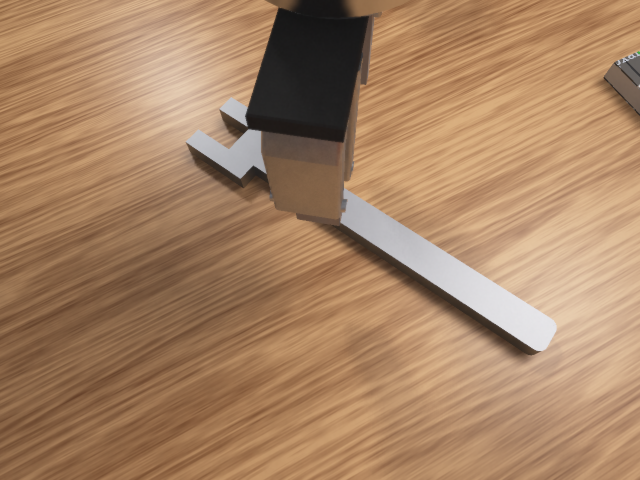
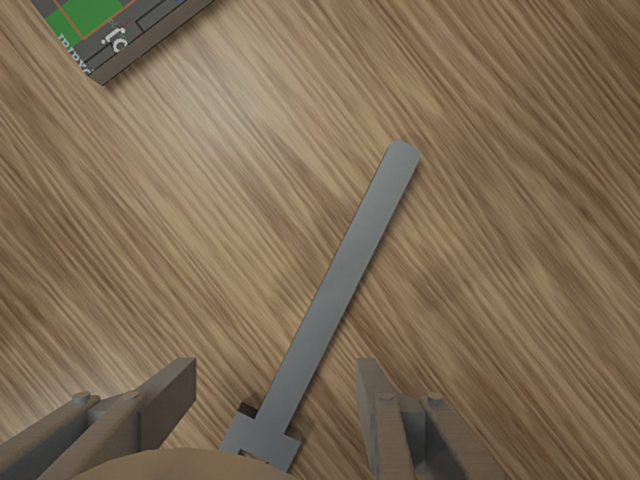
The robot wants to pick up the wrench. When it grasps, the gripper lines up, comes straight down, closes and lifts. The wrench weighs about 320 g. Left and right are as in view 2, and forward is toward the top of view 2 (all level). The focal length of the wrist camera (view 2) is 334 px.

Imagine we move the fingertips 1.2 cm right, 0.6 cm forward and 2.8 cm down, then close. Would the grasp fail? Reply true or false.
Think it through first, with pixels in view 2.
Open fingertips: (241, 344) and (374, 344)
Their height above the table: 1.6 cm
Way in: clear.
Between the pads: nothing. They close 0.6 cm short of it.
Answer: true
